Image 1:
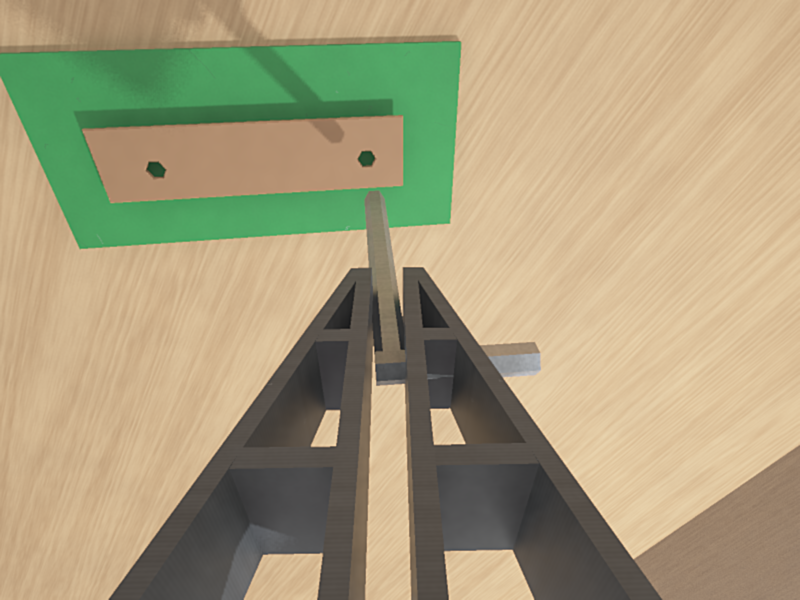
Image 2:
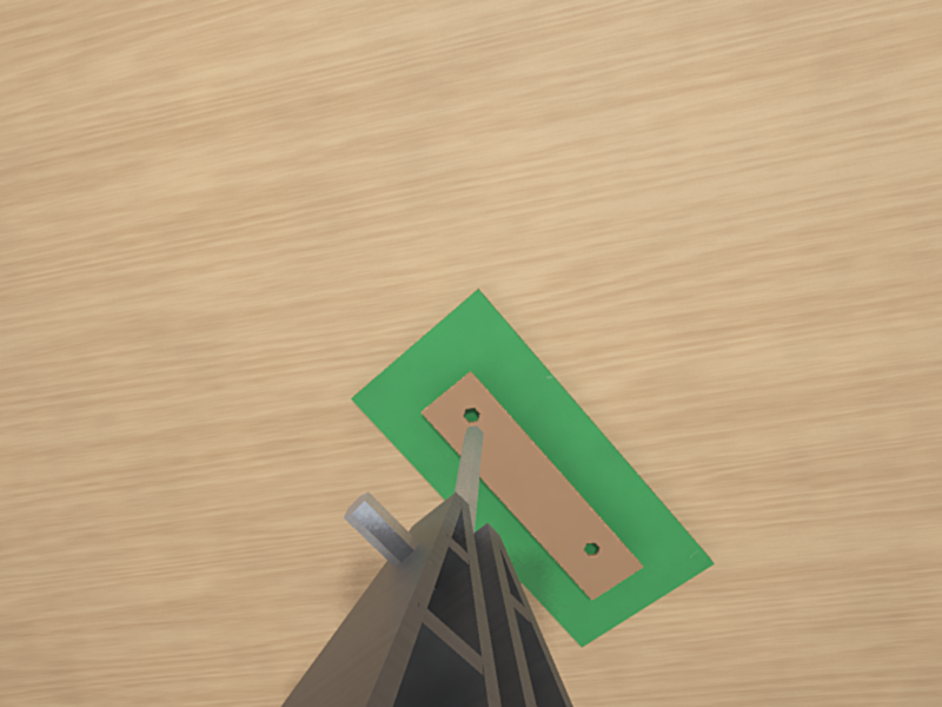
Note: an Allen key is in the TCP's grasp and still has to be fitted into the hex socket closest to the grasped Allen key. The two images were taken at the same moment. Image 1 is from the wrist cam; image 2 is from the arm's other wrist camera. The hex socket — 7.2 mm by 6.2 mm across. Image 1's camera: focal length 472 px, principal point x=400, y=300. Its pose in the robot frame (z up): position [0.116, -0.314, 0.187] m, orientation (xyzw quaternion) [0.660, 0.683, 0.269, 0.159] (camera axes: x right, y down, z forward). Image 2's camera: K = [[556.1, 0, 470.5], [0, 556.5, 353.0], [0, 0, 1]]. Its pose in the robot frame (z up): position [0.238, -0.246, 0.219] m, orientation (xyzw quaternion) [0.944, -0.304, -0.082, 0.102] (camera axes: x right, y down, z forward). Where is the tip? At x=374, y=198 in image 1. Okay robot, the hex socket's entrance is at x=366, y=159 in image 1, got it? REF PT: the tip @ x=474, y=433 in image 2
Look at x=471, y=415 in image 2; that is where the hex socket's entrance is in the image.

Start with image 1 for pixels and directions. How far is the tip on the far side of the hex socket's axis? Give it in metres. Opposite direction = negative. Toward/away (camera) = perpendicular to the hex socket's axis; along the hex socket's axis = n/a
0.0046
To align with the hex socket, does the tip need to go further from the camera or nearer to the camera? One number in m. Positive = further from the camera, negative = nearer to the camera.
-0.0046
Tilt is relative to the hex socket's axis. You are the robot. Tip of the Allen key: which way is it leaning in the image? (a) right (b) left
a
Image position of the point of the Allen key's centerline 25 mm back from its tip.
x=378, y=232
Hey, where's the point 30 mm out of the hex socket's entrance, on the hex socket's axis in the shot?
x=374, y=190
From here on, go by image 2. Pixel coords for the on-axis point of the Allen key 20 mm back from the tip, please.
x=470, y=460
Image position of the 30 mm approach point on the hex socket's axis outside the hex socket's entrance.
x=463, y=446
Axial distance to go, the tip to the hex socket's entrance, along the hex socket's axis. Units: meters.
0.0262 m
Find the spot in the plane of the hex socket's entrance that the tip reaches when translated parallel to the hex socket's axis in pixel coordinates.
x=479, y=408
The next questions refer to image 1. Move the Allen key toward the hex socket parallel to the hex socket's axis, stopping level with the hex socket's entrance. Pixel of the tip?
x=368, y=170
